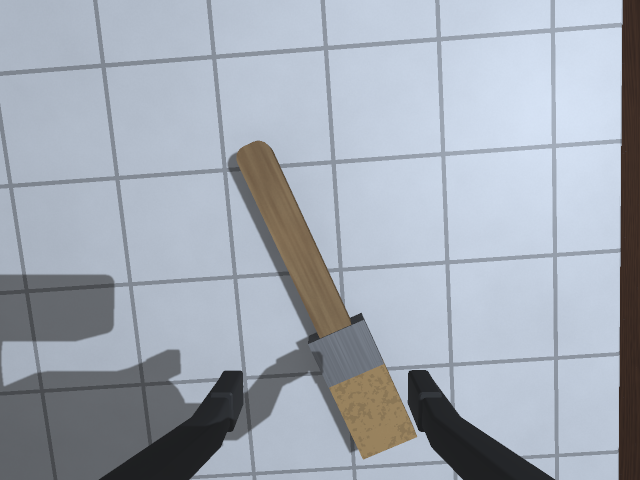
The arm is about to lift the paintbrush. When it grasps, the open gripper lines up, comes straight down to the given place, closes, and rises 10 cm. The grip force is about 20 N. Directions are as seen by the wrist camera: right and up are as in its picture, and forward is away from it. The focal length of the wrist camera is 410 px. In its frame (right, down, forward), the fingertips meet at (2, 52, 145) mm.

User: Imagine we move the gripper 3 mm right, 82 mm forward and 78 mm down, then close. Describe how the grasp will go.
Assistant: The fingers miss it, and close on air.

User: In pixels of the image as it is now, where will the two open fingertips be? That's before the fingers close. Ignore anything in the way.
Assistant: (275, 474) and (380, 474)
